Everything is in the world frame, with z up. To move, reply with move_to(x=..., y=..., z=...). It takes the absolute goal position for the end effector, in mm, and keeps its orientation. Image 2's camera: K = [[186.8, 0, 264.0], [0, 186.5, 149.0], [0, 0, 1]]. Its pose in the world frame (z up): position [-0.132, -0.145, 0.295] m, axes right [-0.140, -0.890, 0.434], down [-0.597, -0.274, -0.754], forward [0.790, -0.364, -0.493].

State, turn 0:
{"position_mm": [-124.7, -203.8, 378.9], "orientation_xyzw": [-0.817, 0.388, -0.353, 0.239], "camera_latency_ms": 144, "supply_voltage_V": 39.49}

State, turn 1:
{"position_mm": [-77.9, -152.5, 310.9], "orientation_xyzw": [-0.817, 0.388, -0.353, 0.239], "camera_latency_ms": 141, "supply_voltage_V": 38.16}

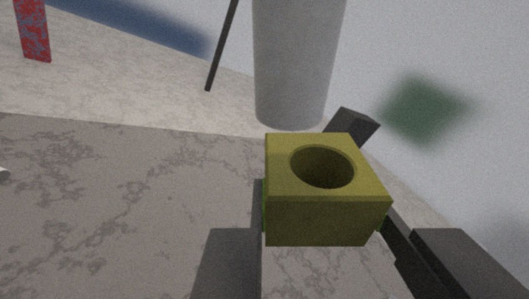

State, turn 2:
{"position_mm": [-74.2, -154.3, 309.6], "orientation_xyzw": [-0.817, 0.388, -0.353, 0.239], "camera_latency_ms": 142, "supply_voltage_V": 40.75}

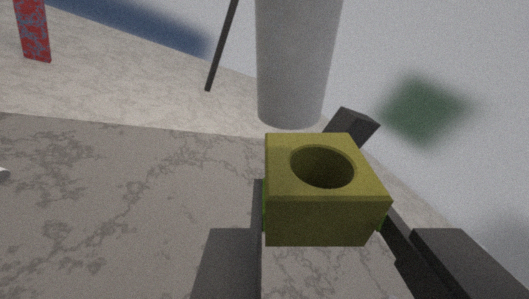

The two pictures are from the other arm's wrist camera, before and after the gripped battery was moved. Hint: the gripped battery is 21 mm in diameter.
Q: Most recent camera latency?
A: 142 ms
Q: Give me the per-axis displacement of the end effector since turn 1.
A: [3.7, -1.8, -1.3]
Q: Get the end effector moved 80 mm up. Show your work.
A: Now at [-74.2, -154.3, 309.6]
Move by [0.0, 0.0, 80.0]
x: -74.2 + 0.0 = -74.2
y: -154.3 + 0.0 = -154.3
z: 309.6 + 80.0 = 389.6
Final answer: move_to(x=-74.2, y=-154.3, z=389.6)
